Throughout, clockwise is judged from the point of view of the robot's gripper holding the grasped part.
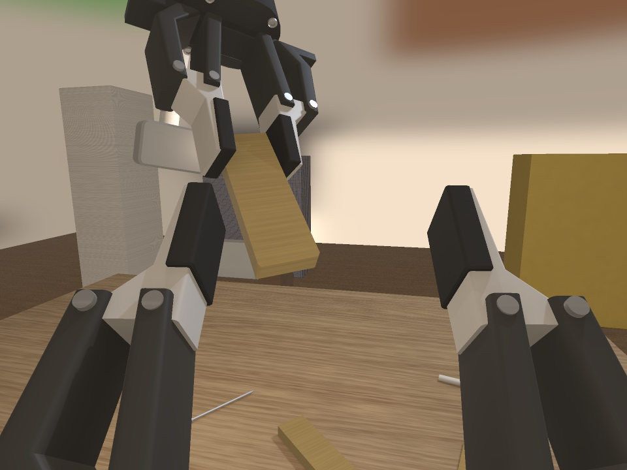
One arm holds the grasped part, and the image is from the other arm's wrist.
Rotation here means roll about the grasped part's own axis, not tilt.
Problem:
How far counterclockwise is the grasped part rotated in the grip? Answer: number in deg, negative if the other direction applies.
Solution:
-17.9
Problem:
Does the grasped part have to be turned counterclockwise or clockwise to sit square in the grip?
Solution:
counterclockwise
